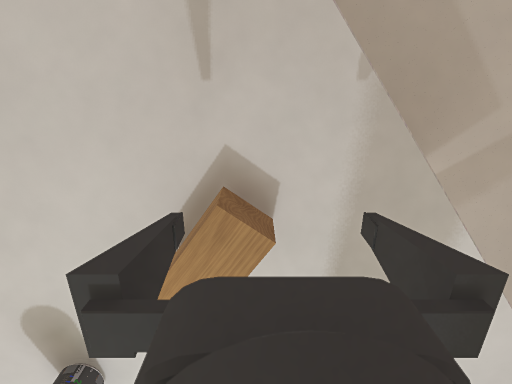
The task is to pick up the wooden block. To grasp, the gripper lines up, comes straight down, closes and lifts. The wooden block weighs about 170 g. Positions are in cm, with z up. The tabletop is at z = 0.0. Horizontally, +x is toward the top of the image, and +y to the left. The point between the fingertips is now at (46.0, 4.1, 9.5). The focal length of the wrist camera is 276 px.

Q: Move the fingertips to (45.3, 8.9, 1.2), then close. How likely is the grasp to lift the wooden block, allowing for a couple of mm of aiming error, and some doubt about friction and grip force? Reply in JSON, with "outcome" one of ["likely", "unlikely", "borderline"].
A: {"outcome": "unlikely"}

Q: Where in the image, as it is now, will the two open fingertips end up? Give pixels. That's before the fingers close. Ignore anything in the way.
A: (153, 187) and (272, 187)
